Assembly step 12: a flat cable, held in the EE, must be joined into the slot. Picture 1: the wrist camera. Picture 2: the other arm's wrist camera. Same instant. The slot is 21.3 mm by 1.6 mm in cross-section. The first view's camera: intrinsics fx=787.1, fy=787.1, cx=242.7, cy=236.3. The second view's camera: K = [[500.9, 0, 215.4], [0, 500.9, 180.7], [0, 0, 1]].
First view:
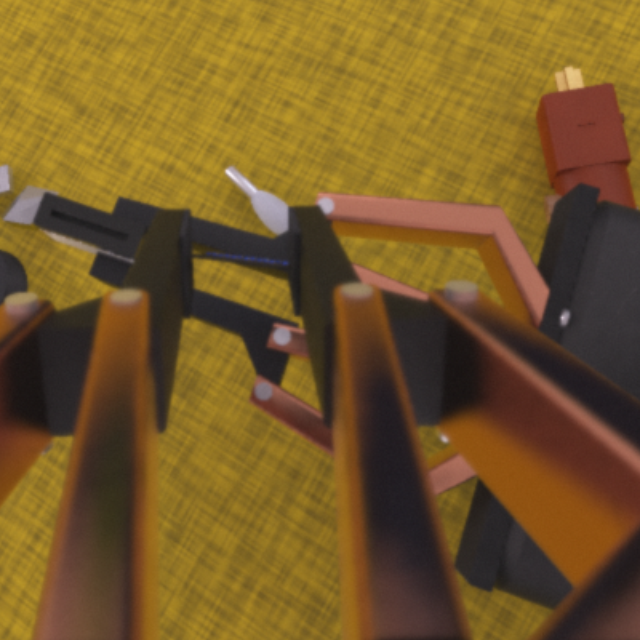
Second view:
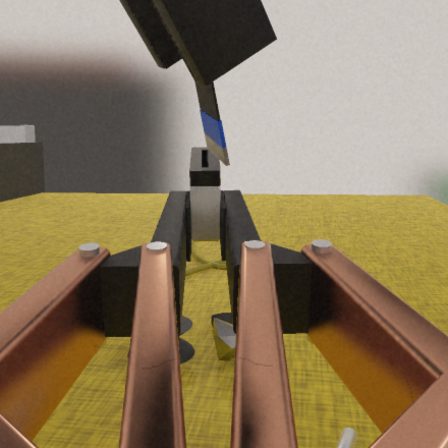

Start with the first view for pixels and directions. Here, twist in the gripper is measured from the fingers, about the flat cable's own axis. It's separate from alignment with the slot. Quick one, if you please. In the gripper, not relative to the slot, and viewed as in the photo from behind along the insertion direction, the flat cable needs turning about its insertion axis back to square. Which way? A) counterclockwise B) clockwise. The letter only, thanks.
A
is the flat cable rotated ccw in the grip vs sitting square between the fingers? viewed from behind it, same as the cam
no
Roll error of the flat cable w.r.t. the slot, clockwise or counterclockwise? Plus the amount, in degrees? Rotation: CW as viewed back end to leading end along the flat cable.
Counterclockwise, 11.3°
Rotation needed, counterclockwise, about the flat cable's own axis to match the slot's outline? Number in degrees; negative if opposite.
-11.3
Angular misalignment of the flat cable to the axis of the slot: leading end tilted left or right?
Right
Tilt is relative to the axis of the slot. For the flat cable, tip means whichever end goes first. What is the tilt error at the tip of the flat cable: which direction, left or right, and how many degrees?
Right, 4.1°
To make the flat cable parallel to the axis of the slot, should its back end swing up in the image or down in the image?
Up
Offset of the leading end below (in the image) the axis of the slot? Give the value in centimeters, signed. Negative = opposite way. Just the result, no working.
+1.2
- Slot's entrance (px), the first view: (89, 224)
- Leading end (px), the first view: (253, 260)
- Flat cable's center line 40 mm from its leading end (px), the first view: (235, 261)
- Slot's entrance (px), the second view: (204, 158)
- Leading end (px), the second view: (217, 155)
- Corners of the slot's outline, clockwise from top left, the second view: (202, 150), (207, 149), (207, 167), (202, 167)
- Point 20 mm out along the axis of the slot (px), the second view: (204, 97)
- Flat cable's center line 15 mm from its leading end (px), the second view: (205, 93)
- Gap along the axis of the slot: 1.3 cm
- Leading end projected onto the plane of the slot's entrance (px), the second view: (217, 206)
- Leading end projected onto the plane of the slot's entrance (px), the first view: (254, 268)
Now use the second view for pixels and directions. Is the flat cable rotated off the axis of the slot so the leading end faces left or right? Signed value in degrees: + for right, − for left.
+10.4
